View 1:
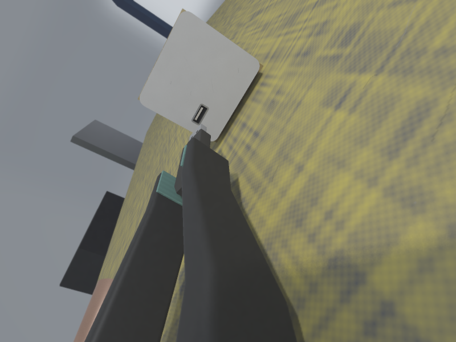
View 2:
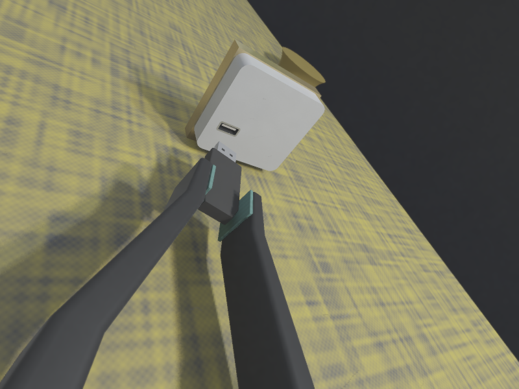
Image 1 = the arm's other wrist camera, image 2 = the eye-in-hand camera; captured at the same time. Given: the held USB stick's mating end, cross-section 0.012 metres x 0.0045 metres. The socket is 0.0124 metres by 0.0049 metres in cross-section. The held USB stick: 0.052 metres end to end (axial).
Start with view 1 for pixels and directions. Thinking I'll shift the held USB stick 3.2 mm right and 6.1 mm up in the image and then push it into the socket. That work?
No. Swing the held USB stick's tail end 9° right and 15° up in the image, pivoting on its tip. Turn it 7° counterclockwise, as seen from its tail end. Then make that move, and push it straight in.
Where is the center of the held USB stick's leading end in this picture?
(198, 131)
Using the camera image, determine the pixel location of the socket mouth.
(200, 114)
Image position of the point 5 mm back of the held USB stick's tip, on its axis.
(197, 135)
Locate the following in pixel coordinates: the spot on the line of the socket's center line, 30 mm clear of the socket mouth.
(204, 124)
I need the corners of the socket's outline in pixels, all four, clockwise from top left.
(201, 104), (207, 108), (198, 124), (192, 120)
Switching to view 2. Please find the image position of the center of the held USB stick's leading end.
(225, 149)
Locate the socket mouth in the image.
(228, 129)
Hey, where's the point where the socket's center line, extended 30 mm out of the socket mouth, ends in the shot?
(239, 162)
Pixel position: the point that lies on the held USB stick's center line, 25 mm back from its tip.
(221, 176)
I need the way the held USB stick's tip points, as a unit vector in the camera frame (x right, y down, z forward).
[0.00, -0.63, 0.77]
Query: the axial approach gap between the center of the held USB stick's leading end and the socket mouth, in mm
22.2
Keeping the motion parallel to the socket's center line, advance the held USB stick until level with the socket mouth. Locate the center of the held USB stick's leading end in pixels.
(218, 125)
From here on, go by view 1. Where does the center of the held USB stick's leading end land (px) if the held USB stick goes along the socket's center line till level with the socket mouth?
(195, 123)
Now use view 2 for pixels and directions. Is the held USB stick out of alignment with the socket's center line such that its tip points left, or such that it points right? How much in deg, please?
13° right
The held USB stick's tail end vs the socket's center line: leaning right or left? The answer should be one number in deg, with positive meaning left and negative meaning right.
13
